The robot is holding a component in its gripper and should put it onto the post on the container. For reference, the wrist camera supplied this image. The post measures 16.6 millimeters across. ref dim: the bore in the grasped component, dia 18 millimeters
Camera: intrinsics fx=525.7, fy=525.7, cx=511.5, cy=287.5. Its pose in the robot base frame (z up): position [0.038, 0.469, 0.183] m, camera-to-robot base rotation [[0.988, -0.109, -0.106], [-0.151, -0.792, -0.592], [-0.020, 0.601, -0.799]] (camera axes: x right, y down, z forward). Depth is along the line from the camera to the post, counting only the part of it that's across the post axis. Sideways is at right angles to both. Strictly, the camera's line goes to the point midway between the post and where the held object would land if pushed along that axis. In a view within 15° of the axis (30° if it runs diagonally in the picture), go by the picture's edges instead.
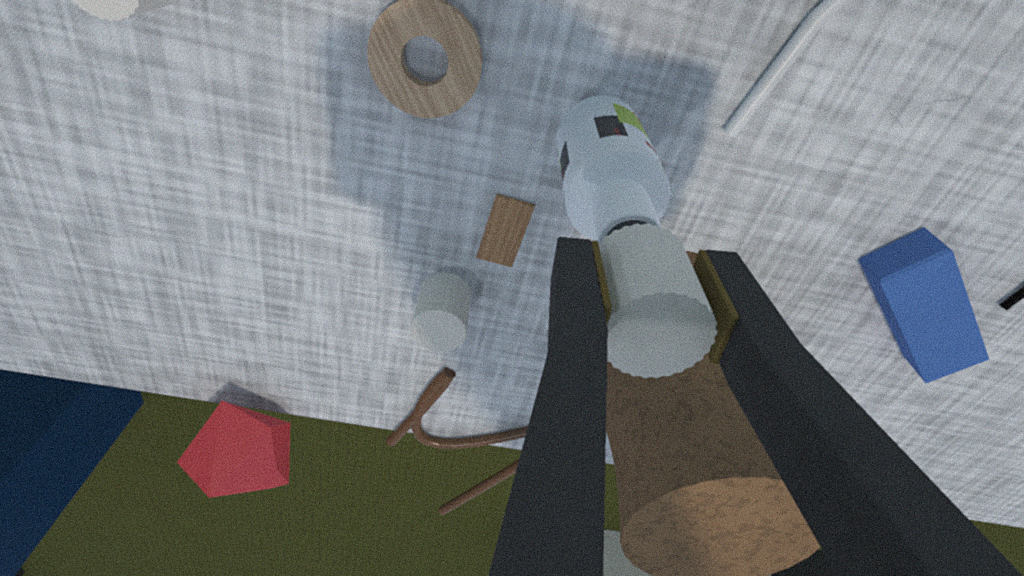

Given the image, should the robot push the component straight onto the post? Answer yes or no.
Yes. It's lined up and straight, so push it straight on.
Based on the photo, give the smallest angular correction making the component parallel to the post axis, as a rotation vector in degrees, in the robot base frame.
[0, 0, 0]
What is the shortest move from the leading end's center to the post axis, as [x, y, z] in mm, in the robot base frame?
[0.1, 0.3, 0.0]
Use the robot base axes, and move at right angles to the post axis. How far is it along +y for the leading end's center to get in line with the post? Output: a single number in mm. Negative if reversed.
0.3
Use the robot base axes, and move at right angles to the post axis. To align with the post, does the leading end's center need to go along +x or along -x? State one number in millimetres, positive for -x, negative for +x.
-0.1
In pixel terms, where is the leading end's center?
(636, 265)
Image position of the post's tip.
(630, 243)
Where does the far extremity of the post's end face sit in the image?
(638, 269)
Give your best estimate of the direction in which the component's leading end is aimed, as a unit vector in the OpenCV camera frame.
[0.02, -0.60, 0.80]
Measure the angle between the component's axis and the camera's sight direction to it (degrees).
36.1°
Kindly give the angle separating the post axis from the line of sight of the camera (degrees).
33.9°
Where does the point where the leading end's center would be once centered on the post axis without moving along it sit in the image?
(636, 264)
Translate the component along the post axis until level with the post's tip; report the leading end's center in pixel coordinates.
(630, 244)
